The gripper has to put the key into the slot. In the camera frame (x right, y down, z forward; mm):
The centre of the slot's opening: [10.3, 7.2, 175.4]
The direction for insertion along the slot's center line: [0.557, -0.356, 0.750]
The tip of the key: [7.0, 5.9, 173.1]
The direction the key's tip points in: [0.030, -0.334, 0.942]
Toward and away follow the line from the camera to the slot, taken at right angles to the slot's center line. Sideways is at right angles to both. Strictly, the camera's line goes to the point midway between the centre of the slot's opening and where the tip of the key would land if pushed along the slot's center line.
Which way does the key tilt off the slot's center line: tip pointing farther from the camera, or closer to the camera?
farther
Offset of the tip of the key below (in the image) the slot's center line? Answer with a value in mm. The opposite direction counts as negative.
-2.8
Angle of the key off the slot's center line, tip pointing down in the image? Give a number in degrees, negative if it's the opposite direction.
-18
